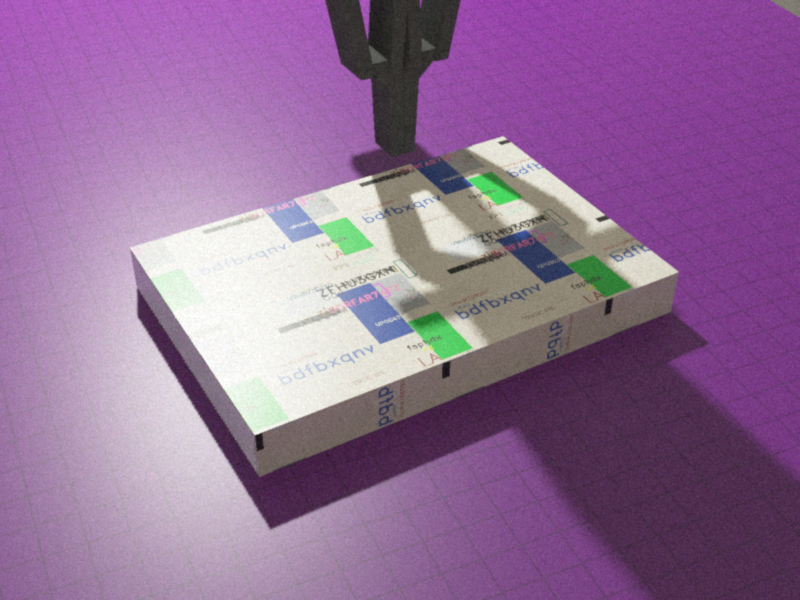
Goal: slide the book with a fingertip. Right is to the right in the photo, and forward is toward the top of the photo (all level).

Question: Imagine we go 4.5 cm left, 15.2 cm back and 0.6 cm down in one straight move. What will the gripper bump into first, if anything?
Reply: The book
